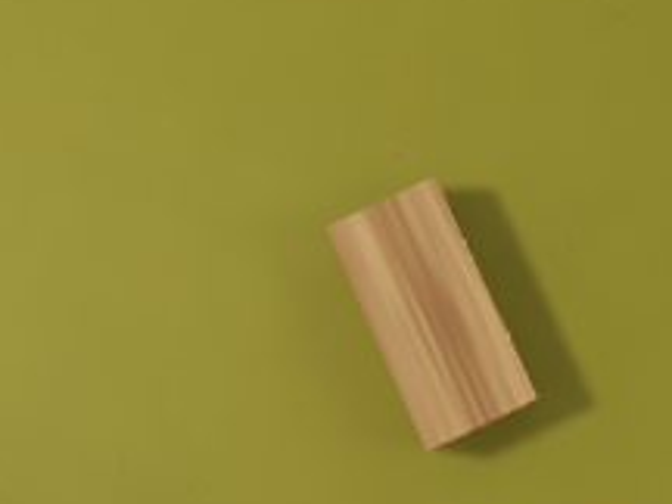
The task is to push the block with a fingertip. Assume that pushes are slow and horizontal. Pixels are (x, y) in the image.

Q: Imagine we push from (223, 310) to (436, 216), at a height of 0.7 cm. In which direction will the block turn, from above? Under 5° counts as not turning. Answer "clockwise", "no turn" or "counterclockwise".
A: clockwise
